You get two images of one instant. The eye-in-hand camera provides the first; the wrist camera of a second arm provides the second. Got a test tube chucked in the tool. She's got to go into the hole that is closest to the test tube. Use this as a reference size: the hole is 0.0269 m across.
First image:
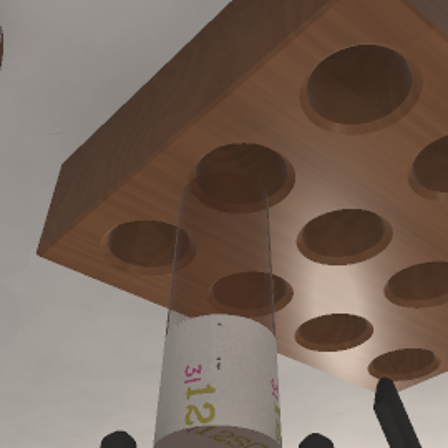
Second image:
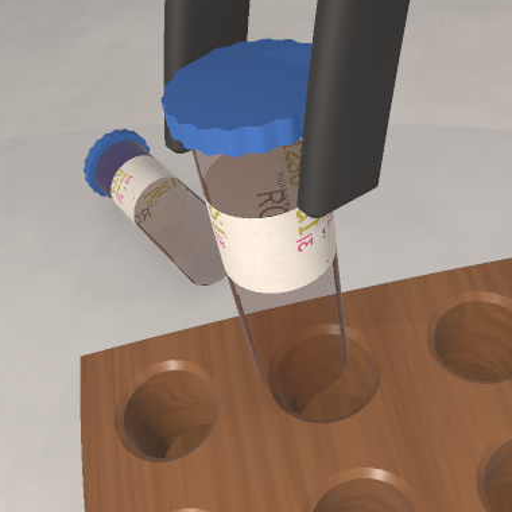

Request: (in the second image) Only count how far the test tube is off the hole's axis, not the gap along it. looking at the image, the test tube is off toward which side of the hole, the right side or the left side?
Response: the left side
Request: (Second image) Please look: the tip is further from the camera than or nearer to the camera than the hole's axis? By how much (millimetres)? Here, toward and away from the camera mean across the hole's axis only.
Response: 2.3 mm further
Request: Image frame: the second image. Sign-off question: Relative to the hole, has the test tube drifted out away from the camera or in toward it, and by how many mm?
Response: Out away from the camera, 2.3 mm
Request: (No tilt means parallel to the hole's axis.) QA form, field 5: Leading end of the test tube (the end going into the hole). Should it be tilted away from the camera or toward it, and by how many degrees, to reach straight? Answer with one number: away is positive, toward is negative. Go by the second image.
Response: 3°
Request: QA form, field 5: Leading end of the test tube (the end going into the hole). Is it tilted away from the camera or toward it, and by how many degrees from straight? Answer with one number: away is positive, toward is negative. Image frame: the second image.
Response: -3°
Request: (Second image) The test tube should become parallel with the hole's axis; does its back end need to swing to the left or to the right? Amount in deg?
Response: 1° left
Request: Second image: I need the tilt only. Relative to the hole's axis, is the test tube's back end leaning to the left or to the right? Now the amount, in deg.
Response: 1° right
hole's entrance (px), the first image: (241, 180)
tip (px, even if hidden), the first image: (224, 199)
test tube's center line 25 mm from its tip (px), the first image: (222, 279)
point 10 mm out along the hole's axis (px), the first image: (242, 209)
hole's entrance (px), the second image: (324, 371)
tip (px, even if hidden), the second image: (302, 359)
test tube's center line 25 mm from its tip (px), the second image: (289, 298)
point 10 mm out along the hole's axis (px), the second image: (320, 351)
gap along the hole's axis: 4.6 mm
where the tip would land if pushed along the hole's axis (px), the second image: (304, 368)
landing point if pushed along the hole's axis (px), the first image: (224, 185)
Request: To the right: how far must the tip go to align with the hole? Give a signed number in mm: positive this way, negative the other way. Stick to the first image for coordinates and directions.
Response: 5.1
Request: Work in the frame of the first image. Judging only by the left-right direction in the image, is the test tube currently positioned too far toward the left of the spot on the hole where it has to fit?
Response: Yes
